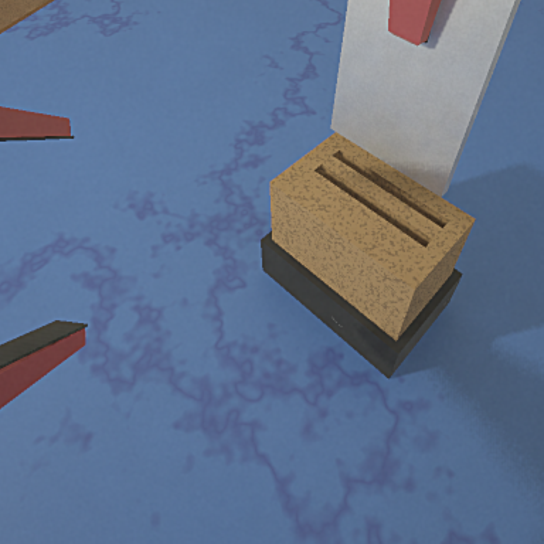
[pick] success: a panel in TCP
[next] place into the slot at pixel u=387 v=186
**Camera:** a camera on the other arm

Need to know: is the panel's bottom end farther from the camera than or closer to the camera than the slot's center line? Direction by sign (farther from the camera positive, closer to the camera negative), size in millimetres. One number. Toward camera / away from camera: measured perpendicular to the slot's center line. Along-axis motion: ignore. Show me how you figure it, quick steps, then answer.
Leading end at (385, 158), slot at (387, 186)
Gap along the axis ≈ 7.1 mm
Pushed straight in, it lands at (382, 173)
Its miss has a component of 12.0 px farther from the camera
Scale that way ≈ 2.22 px/mm
Offset = 12.0 / 2.22 = 5.4 mm
Final answer: 5.4

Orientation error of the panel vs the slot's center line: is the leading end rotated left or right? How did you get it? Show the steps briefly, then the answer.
Leading end at (385, 158)
30 mm back along its center line: (404, 81)
If it were straight, that would be at (400, 85)
The difference has a component of 3.3 px right
At about 3.55 px/mm, that's 3.3 / 3.55 = 0.9 mm
Its tail end leans asin(0.9 / 30) = 2° that way, so its leading end points left
Final answer: left

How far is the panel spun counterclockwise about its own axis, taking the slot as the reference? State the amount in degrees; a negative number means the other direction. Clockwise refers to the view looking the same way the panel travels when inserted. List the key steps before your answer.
Across its leading end, its midline runs from (334, 126) to (443, 194)
Matched to the slot, that would run from (334, 126) to (443, 194)
So it's rolled about 0°
Final answer: 0

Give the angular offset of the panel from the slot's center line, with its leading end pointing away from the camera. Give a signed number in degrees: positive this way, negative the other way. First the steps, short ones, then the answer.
If it were straight, the panel would be seen about 45° from end-on
It's seen about 49° from end-on
Its tail end leans 49 - 45 = 4° farther from the camera, so its leading end points closer to the camera
Final answer: -4
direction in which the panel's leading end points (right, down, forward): [-0.08, 0.73, 0.68]
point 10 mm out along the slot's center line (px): (392, 165)
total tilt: 4 degrees
